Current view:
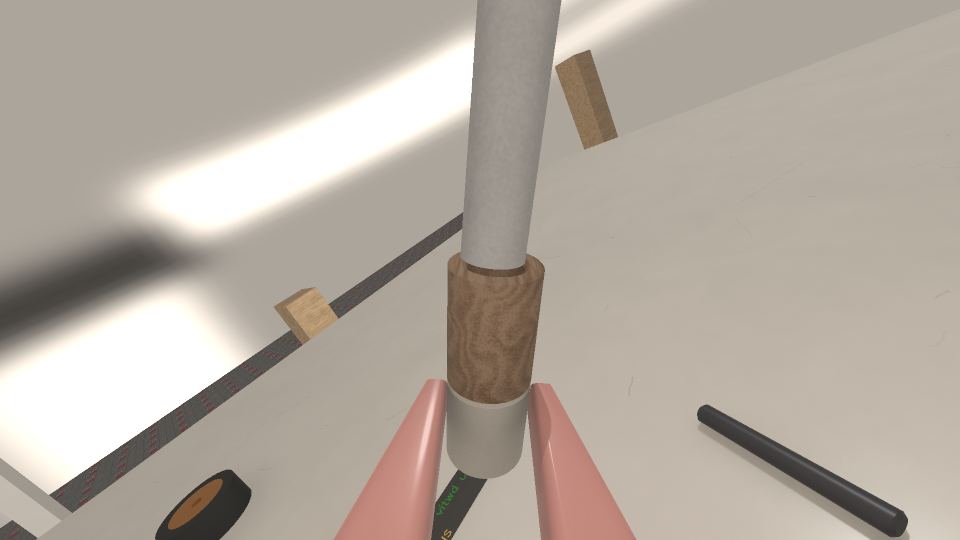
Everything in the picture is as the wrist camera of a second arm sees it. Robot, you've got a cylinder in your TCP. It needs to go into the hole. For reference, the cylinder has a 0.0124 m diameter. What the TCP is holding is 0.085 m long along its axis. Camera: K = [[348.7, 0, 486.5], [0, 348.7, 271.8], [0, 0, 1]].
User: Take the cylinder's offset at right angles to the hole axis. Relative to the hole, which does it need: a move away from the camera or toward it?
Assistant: away
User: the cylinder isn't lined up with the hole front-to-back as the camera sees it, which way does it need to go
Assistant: back, away from the camera
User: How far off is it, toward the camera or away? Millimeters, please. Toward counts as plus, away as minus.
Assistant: +19 mm
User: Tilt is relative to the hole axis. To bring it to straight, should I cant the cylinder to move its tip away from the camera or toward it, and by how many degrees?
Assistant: Tip away from the camera, 1.8°
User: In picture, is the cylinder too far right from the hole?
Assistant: No
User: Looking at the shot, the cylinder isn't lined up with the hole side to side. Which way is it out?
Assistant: Left
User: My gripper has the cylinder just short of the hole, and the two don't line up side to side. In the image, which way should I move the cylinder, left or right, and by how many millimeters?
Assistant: Right, 1 mm
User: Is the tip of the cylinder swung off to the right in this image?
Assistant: No.
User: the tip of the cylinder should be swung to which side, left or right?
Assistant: right
